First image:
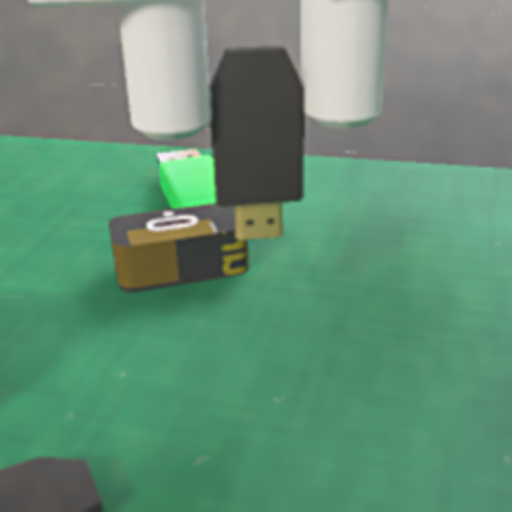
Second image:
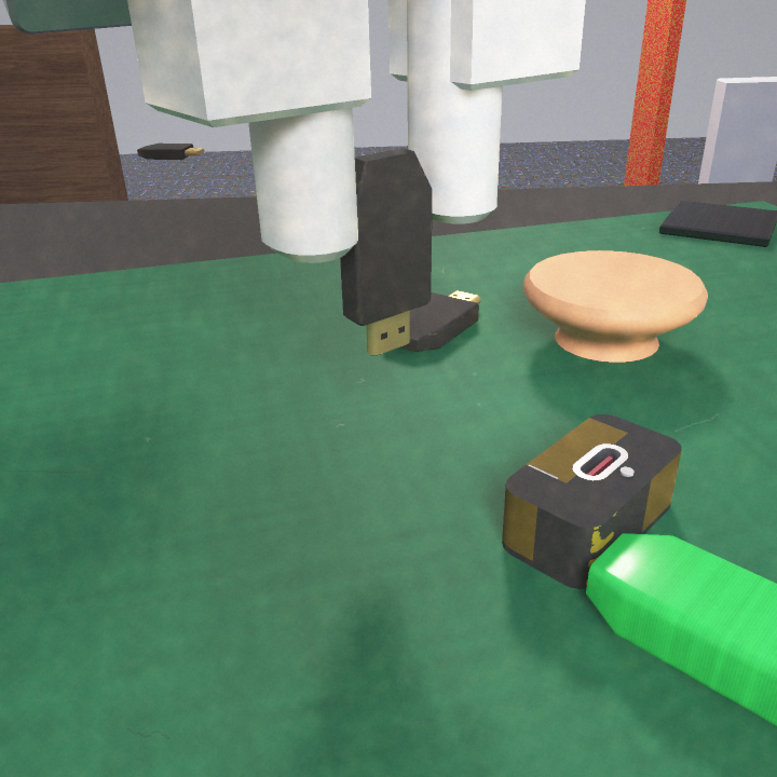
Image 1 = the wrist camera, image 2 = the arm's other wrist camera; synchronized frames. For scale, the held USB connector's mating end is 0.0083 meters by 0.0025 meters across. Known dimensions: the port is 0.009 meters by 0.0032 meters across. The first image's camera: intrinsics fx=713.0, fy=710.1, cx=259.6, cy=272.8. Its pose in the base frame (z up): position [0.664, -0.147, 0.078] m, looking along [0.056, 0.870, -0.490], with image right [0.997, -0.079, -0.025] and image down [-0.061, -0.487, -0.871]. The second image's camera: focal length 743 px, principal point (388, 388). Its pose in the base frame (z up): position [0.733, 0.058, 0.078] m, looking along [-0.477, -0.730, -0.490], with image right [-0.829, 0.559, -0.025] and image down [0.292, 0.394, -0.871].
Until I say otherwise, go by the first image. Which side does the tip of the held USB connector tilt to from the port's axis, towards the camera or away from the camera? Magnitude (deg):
towards, 1°

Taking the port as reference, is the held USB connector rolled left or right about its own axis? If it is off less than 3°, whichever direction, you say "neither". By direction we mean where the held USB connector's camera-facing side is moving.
left

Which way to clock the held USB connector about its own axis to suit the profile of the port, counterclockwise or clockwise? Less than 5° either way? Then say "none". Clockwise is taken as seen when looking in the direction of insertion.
counterclockwise

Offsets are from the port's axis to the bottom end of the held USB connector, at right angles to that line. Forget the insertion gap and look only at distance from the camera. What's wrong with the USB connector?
Too close to the camera.

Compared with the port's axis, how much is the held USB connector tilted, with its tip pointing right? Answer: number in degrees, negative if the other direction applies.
0

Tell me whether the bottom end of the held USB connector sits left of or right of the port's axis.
right

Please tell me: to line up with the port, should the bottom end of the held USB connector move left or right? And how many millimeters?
left, 16.8 mm
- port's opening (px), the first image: (172, 223)
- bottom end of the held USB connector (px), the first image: (259, 236)
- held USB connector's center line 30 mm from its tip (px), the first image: (255, 61)
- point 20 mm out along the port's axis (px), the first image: (164, 136)
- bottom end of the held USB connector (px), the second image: (388, 348)
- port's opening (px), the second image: (600, 461)
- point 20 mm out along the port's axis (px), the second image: (616, 345)
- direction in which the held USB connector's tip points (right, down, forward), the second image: [0.02, 0.86, 0.51]
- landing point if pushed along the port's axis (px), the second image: (390, 407)
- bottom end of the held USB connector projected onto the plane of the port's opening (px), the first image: (261, 293)

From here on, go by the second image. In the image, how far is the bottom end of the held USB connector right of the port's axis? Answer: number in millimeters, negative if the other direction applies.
-34.7

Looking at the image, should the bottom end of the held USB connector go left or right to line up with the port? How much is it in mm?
right, 34.7 mm

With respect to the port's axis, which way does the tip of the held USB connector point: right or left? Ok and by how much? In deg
left, 1°

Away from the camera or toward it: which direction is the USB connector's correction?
Toward the camera.

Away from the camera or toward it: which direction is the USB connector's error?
Away from the camera.
